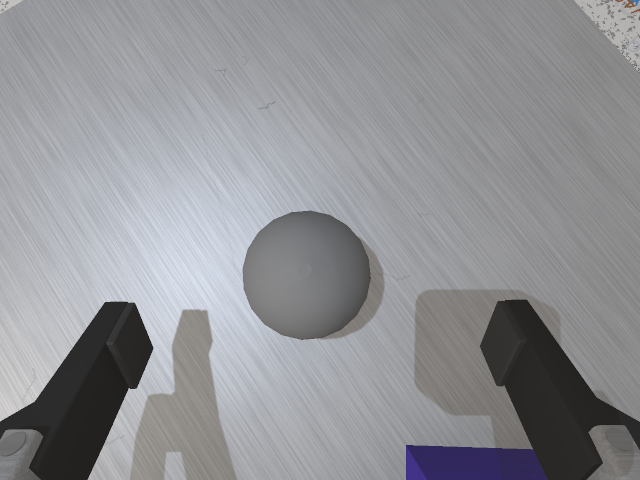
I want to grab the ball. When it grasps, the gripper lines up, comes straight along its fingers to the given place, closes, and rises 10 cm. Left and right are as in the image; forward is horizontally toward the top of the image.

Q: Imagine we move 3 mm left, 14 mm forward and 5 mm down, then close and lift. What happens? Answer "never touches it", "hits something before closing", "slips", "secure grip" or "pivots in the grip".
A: secure grip

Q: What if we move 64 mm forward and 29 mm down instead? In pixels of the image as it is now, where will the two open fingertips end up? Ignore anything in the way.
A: [187, 160] and [446, 159]
